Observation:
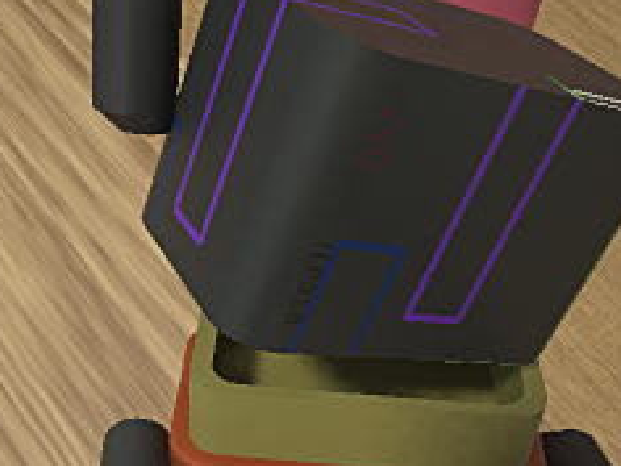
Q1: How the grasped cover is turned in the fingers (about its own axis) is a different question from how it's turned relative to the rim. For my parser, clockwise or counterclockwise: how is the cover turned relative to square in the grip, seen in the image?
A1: counterclockwise

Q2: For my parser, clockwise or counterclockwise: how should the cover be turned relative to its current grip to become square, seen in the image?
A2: clockwise

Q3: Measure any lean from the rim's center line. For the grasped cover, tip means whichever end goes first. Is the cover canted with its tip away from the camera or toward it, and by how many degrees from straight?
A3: Tip toward the camera, 9°

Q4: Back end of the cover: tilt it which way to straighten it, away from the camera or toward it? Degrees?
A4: Toward the camera, 9°

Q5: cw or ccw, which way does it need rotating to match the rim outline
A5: cw

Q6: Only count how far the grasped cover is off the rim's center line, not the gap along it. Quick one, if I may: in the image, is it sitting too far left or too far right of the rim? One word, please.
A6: left

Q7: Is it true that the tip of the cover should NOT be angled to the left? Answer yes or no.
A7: yes

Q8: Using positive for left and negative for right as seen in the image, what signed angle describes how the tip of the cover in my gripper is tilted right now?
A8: 15°
